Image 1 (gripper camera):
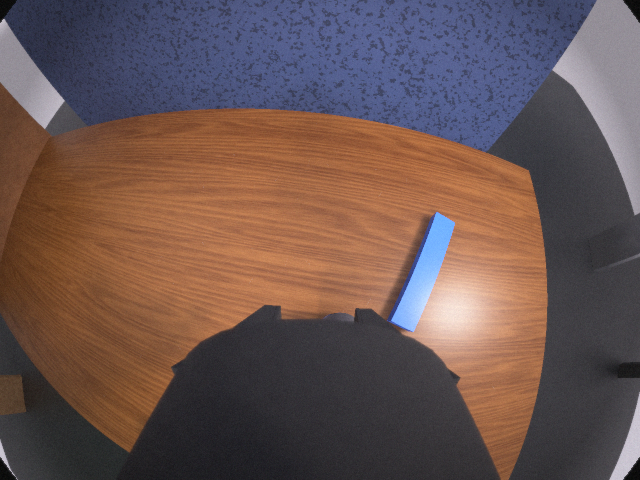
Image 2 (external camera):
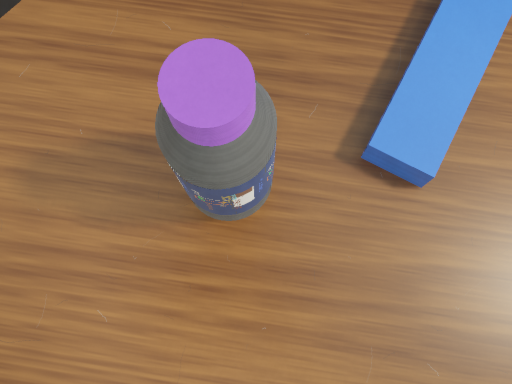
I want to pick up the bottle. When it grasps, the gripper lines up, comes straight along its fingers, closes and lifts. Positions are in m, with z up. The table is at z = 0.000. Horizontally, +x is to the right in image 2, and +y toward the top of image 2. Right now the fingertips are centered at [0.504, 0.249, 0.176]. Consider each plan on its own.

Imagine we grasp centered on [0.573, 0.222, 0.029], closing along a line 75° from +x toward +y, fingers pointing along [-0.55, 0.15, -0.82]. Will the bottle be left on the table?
Yes

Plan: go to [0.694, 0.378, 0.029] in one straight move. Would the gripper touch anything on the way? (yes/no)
no

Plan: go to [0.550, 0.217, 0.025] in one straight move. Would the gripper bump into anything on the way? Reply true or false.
true

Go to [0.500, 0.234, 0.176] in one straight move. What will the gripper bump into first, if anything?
Nothing

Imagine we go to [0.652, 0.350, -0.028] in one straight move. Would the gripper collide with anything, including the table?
Yes
